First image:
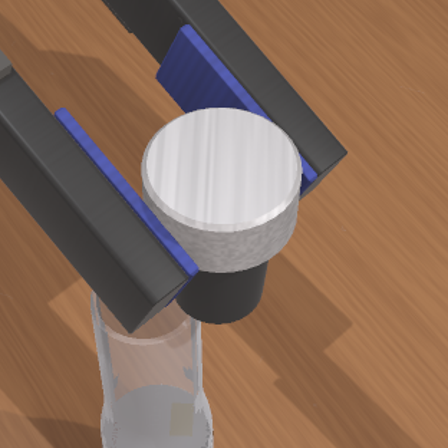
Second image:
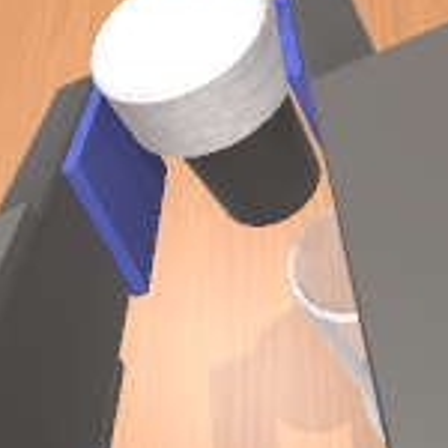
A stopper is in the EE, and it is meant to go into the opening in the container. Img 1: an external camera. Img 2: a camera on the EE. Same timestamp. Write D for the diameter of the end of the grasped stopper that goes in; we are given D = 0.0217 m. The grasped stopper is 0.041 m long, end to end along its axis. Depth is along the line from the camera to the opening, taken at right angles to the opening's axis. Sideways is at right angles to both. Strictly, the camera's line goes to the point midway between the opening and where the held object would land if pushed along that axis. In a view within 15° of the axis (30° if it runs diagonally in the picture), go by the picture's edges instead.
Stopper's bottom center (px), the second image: (270, 181)
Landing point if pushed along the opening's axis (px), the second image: (289, 212)
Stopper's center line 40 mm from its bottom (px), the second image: (176, 29)
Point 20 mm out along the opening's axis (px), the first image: (140, 243)
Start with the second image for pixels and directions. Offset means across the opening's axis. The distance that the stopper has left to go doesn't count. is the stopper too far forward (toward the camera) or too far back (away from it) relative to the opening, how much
too far back, 15.9 mm
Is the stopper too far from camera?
Yes
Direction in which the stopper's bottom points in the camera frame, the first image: [-0.02, 0.58, 0.81]
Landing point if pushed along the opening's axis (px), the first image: (218, 312)
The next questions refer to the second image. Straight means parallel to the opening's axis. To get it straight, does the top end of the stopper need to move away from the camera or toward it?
Toward
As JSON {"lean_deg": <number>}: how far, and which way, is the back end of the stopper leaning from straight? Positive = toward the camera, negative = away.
{"lean_deg": -2}
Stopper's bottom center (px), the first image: (217, 285)
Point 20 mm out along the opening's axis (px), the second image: (315, 193)
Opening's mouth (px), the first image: (145, 297)
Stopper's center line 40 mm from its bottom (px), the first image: (221, 167)
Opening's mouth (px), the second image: (352, 256)
